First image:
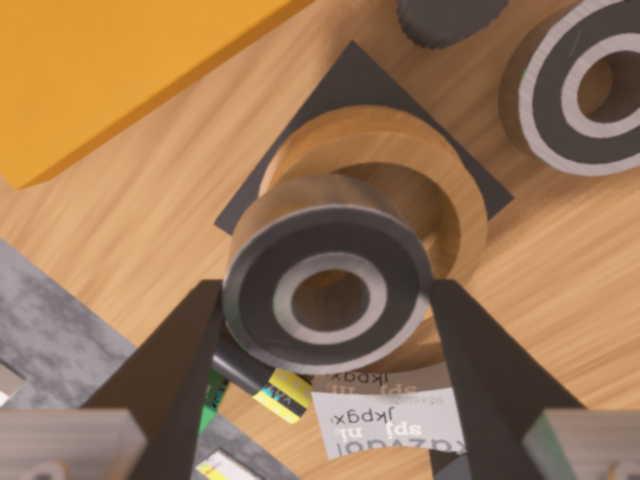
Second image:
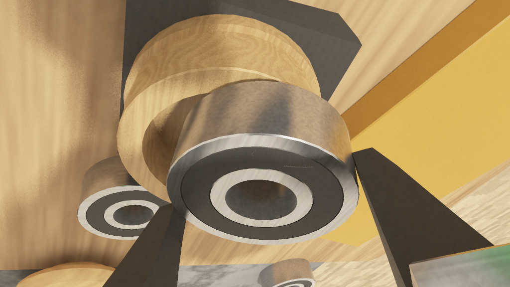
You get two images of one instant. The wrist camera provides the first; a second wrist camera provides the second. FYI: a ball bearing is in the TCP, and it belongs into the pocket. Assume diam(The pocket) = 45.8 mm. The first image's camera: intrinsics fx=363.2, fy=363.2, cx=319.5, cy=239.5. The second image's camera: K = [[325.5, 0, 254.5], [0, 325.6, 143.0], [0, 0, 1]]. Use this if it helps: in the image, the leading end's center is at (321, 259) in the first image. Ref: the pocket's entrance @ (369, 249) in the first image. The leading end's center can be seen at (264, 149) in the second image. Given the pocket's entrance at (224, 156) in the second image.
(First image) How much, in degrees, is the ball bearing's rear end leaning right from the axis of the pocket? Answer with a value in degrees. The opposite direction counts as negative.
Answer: 7
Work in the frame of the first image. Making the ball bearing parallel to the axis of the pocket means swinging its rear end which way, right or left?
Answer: left
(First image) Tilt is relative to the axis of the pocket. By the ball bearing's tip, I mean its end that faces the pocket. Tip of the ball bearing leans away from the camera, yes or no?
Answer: No
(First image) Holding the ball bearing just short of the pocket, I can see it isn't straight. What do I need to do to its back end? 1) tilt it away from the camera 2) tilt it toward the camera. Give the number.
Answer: 2
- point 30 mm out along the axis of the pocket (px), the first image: (388, 332)
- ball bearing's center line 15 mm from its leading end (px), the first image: (329, 297)
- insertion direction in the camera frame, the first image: [0.00, -0.48, 0.88]
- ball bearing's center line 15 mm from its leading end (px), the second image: (261, 195)
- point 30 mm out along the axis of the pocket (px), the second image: (223, 255)
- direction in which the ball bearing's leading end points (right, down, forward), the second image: [0.07, -0.72, 0.69]
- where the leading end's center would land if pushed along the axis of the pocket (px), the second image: (263, 141)
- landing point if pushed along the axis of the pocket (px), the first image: (321, 253)
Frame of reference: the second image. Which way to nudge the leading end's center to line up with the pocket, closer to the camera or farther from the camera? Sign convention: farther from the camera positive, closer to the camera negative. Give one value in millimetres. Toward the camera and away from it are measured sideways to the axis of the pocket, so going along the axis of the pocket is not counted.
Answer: 5.5
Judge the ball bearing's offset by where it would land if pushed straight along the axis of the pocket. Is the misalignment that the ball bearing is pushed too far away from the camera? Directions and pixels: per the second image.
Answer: No
